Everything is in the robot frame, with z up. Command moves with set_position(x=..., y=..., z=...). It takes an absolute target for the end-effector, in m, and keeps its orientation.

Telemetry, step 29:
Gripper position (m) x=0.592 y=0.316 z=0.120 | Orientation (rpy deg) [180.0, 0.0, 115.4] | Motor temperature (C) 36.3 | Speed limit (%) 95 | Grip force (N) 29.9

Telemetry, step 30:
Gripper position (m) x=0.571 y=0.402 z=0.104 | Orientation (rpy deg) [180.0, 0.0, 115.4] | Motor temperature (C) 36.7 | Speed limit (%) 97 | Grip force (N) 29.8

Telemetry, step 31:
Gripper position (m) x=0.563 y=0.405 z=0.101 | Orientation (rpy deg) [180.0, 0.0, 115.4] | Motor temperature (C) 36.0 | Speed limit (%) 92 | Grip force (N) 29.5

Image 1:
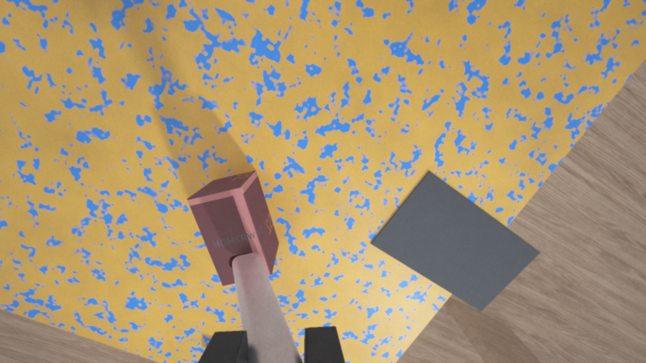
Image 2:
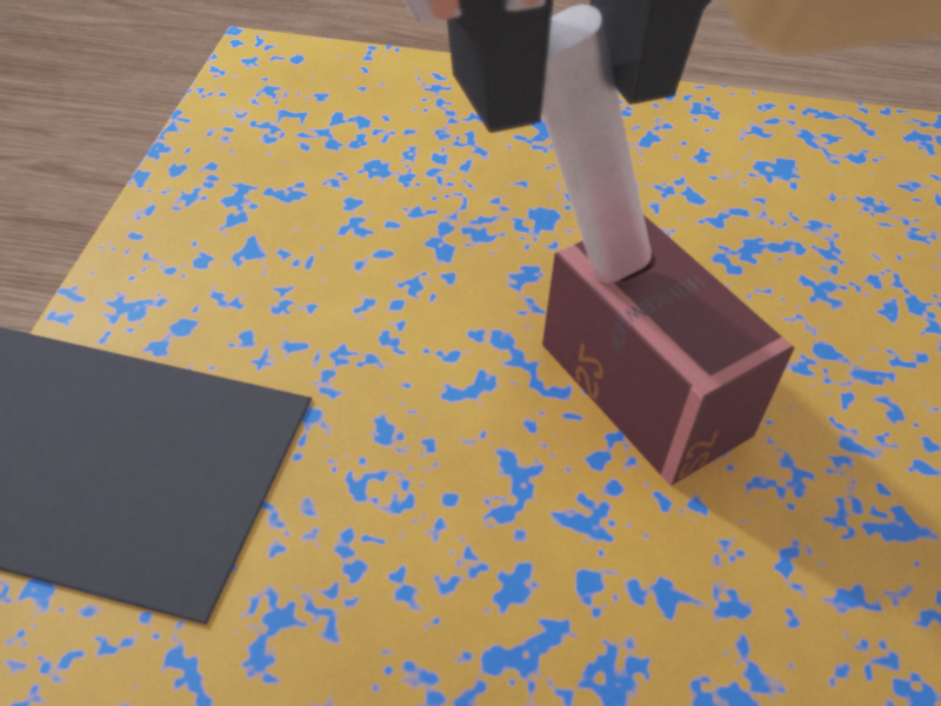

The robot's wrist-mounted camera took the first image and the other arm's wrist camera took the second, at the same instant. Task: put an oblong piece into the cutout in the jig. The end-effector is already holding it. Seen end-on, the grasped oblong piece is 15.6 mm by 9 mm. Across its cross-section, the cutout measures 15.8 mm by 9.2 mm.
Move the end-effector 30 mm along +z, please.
set_position(x=0.563, y=0.405, z=0.131)

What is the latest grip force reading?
29.5 N
